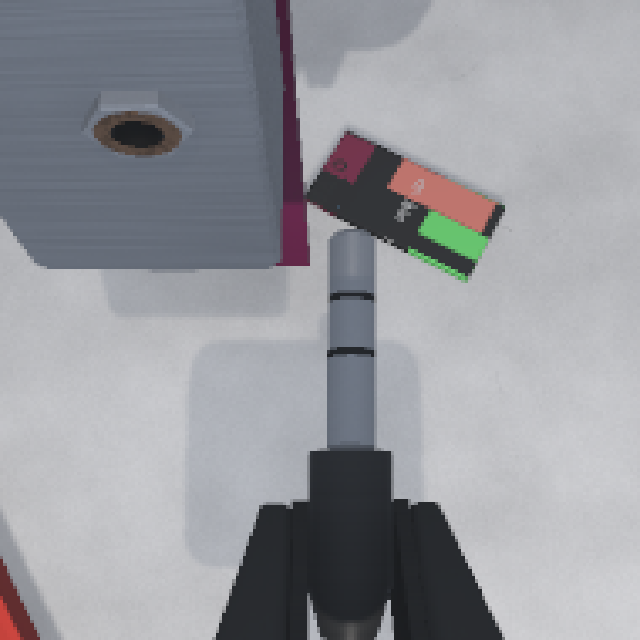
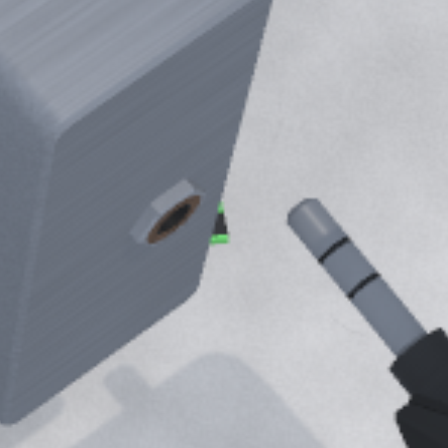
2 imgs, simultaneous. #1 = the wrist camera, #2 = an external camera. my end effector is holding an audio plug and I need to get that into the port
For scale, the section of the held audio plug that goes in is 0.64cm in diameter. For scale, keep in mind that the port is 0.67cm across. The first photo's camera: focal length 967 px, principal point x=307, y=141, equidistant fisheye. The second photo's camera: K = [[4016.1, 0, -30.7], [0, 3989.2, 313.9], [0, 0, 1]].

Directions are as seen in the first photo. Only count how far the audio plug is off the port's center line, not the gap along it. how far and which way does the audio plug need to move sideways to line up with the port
28.0 mm left

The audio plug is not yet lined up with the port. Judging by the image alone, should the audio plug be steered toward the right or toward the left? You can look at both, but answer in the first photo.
Toward the left

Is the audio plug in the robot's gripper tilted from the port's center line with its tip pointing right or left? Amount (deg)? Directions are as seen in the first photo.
0.7 degrees right

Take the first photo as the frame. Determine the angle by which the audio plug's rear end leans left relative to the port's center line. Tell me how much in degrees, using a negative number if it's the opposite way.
0.7

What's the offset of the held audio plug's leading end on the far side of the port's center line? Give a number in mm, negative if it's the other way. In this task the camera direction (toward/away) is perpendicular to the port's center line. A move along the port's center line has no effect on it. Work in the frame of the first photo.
18.7

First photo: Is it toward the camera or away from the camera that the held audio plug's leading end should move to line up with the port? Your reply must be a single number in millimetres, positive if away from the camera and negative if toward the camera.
-18.7

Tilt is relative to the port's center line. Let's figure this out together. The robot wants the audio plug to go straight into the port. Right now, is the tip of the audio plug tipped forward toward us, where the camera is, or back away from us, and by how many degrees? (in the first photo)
Forward toward us, 5.0 degrees.
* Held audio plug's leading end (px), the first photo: x=352, y=233
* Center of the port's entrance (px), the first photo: x=137, y=134
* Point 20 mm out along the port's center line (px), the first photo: x=123, y=290
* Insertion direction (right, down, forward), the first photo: [0.00, -0.87, 0.49]
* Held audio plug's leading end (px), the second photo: x=298, y=206
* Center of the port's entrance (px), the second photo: x=173, y=219
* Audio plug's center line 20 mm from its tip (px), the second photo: x=376, y=301
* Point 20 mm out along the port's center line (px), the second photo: x=257, y=312
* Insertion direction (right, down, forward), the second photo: [-0.63, -0.72, 0.29]
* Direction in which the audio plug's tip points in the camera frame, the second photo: [-0.60, -0.77, 0.22]
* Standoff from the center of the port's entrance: 3.8 mm
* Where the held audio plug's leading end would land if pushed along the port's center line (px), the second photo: x=283, y=189
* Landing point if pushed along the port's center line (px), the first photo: x=351, y=208
